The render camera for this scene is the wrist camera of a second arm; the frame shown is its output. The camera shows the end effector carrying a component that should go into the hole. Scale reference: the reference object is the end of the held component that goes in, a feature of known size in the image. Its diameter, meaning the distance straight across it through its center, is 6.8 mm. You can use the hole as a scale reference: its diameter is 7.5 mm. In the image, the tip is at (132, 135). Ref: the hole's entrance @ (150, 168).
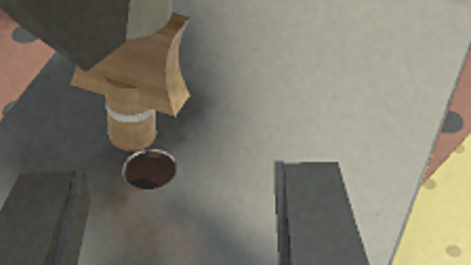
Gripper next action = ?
Tilt the component's rear end 4° left and 3° towards the camera, pivoting on its tip. Shift the component 1.8 mm right and 3.7 mm towards the camera. Then guide it straight in.
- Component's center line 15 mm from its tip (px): (127, 52)
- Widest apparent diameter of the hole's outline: 51 px
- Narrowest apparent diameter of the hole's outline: 37 px
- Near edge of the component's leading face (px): (135, 151)
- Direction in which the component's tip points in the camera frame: [-0.04, 0.71, 0.71]
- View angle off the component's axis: 48°
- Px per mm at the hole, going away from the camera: 5.1
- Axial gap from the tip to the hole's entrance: 3.6 mm
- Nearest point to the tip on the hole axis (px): (147, 151)
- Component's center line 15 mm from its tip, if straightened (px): (120, 57)
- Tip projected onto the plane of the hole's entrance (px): (135, 152)
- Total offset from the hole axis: 4.1 mm
